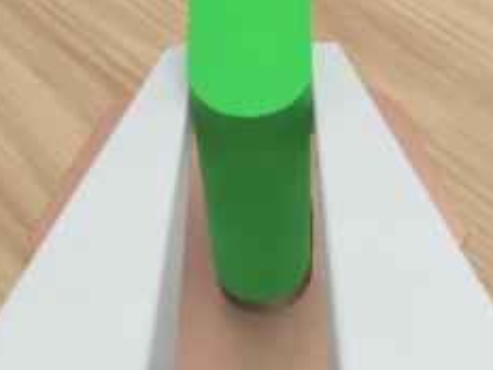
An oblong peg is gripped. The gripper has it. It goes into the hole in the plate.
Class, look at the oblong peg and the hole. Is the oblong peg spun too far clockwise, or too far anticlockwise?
anticlockwise
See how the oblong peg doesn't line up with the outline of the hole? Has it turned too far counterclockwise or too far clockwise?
counterclockwise
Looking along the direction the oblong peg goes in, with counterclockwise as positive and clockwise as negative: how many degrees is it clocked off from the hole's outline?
2.7°
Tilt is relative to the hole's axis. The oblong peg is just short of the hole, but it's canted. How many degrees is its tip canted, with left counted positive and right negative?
+2.3°
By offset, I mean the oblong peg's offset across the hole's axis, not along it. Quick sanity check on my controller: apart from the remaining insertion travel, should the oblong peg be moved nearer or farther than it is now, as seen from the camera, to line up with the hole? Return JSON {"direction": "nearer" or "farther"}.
{"direction": "farther"}
